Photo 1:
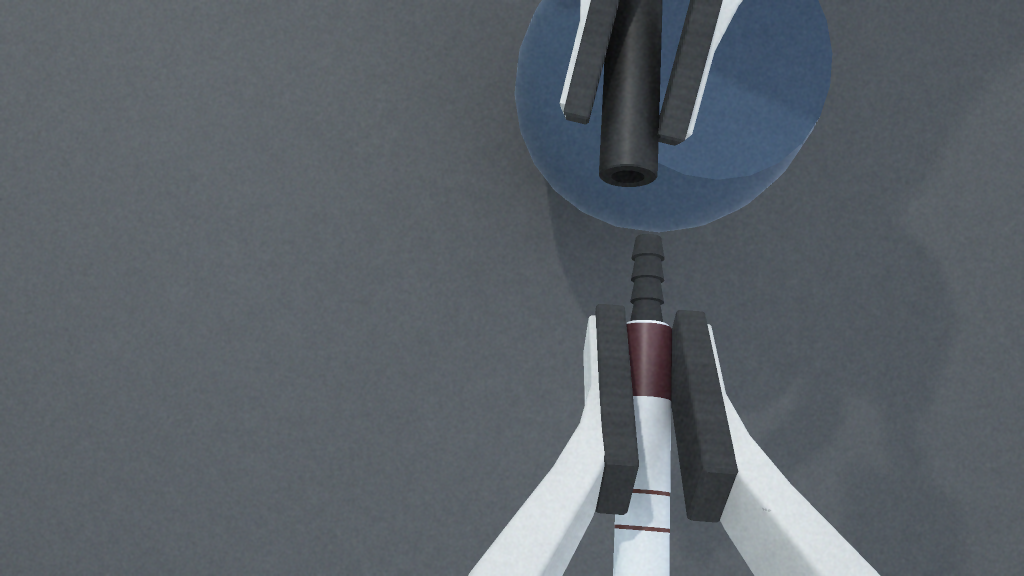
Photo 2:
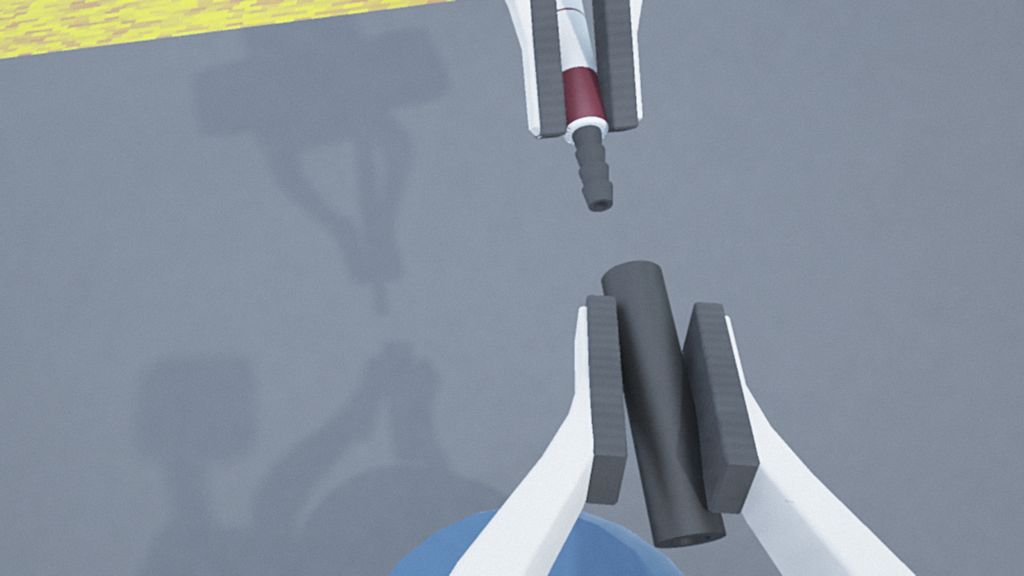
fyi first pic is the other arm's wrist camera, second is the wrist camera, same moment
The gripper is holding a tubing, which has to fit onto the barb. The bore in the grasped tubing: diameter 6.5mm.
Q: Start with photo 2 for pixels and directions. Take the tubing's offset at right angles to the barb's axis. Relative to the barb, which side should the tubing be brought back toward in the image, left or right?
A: Left

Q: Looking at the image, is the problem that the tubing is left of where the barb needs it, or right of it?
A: It's right of it.

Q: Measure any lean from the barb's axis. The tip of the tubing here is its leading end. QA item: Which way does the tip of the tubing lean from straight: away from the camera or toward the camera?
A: The tip leans 3° away from the camera.

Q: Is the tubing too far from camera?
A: Yes

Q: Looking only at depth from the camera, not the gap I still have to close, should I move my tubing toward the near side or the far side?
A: Toward the near side.

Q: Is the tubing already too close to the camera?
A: No
